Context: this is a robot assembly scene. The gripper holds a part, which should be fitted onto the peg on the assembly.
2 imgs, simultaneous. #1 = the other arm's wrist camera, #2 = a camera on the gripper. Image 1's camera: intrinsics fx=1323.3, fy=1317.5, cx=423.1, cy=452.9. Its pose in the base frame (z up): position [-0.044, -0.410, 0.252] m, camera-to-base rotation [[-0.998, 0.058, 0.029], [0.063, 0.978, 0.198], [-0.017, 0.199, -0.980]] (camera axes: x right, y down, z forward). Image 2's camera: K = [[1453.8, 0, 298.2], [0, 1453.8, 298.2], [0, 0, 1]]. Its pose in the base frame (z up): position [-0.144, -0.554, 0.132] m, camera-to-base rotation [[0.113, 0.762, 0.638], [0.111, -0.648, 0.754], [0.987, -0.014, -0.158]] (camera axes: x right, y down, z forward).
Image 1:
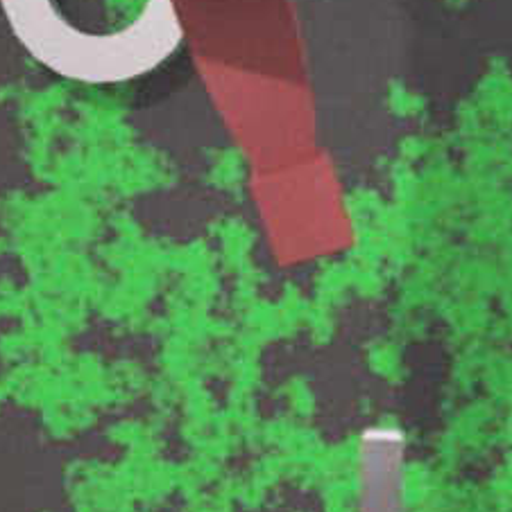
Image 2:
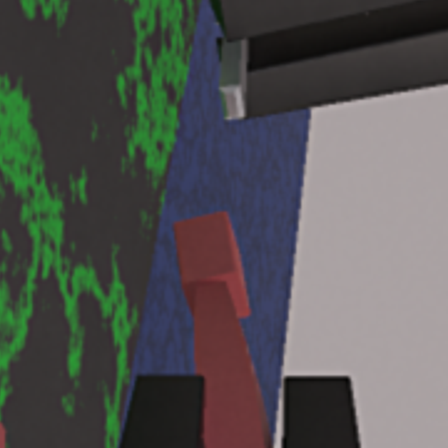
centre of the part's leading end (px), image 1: (317, 249)
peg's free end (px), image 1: (382, 429)
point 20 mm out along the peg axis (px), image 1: (383, 270)
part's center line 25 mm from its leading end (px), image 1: (248, 46)
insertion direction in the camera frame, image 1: [-0.02, 0.95, 0.33]
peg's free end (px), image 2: (231, 104)
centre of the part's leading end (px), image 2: (206, 238)
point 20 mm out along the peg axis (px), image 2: (227, 176)
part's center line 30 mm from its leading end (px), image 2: (236, 423)
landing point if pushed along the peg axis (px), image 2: (212, 157)
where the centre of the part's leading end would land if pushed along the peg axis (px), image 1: (319, 419)

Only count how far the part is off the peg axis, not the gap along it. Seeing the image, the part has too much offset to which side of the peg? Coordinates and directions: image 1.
The left

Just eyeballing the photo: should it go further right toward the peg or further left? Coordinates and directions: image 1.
It should go further right.

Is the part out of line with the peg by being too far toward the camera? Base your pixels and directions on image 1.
No

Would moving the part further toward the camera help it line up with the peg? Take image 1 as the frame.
Yes

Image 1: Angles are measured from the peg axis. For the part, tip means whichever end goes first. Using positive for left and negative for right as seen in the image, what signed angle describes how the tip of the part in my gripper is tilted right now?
-17°

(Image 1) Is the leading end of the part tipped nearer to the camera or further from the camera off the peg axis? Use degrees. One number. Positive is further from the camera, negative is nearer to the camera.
6

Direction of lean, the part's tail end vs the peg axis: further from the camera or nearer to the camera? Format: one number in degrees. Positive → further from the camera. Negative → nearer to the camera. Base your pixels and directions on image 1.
-6

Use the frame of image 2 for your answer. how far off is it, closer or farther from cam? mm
farther, 8.8 mm

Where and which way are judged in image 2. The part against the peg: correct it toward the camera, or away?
toward the camera

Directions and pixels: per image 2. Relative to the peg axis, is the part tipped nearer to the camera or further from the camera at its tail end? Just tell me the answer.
further
